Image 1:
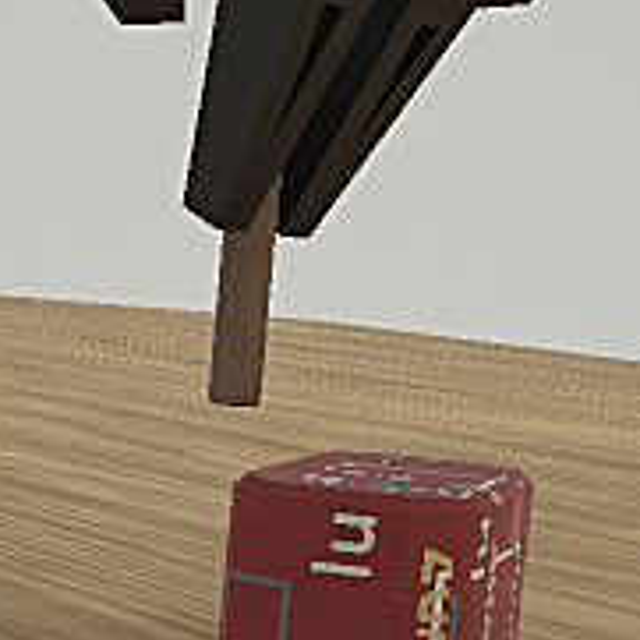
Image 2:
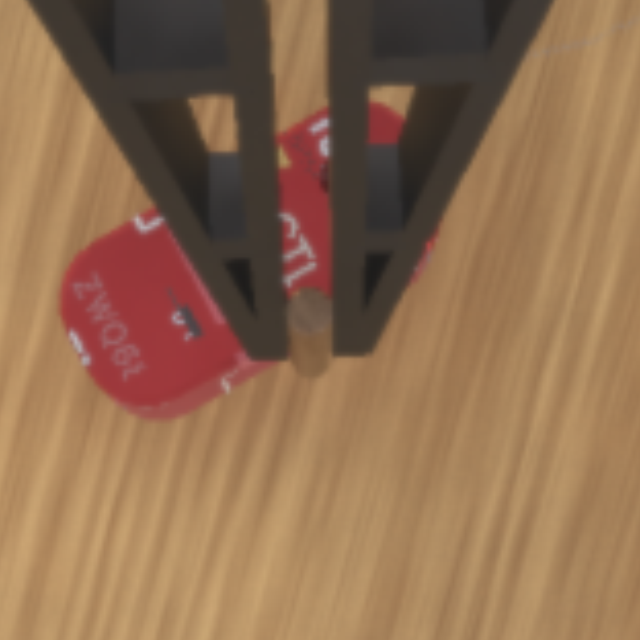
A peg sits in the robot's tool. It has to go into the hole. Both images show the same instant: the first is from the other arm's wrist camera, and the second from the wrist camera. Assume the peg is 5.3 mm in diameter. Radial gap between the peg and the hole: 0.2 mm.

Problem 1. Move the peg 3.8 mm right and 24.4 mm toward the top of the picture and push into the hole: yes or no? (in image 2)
Yes. It's already straight, so go ahead.
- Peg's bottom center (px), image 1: (233, 405)
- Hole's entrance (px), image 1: (394, 485)
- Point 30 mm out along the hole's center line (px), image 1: (427, 159)
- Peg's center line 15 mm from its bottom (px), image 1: (247, 253)
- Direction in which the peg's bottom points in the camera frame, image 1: [-0.09, 0.98, 0.17]
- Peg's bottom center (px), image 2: (311, 358)
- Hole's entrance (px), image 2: (340, 176)
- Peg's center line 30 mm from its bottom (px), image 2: (309, 318)
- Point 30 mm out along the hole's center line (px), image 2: (343, 106)
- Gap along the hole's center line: 5.0 mm
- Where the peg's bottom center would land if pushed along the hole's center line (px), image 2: (311, 364)
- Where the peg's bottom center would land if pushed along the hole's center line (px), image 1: (229, 454)
